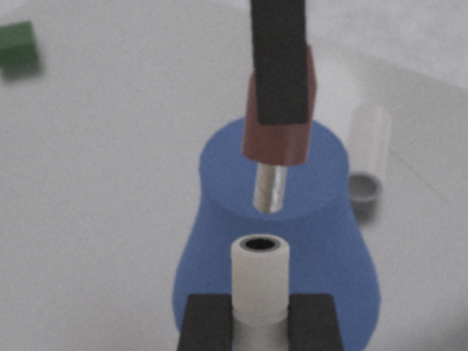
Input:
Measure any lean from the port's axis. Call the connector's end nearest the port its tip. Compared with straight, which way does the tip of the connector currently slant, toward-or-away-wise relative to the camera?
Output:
Away from the camera
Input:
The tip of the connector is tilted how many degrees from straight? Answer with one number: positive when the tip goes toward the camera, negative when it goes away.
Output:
-3°
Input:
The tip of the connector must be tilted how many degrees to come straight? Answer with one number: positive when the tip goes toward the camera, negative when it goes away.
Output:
+3°
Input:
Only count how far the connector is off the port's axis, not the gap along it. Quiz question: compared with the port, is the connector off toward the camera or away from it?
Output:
Away from it
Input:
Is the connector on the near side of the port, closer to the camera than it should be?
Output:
No
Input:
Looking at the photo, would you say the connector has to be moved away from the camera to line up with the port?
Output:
No
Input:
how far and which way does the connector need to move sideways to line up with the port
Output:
1.3 mm left
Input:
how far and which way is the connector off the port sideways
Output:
1.3 mm right
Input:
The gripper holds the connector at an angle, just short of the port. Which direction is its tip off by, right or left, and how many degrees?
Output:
Left, 7 degrees
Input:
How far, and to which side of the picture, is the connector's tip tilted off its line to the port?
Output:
7° to the left
